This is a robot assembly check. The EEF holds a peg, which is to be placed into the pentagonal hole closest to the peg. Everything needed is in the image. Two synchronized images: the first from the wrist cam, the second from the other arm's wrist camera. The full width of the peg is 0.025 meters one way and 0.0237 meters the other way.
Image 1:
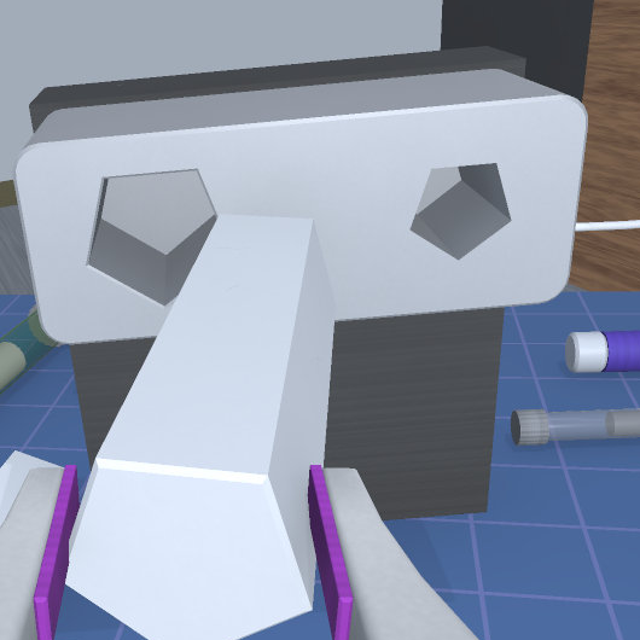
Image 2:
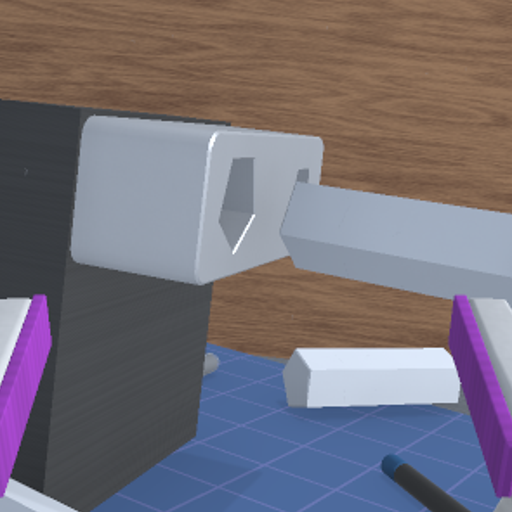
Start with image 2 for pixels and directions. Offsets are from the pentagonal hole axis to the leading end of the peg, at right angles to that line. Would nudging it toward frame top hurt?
No

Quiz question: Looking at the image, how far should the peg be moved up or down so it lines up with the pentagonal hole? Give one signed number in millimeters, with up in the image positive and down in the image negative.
+2.8 mm

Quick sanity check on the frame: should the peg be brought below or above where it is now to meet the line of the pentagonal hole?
Above

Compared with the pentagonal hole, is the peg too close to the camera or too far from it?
Too far

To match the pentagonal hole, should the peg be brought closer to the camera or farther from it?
Closer

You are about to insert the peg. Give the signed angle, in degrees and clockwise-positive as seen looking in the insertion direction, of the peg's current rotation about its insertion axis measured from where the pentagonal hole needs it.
+5°

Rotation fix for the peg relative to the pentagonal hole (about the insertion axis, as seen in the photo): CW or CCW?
CCW

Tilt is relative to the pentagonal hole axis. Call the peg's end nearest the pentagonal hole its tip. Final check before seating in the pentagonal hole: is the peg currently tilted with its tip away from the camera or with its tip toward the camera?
It is tilted with its tip 11° away from the camera.

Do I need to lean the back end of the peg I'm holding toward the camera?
No.
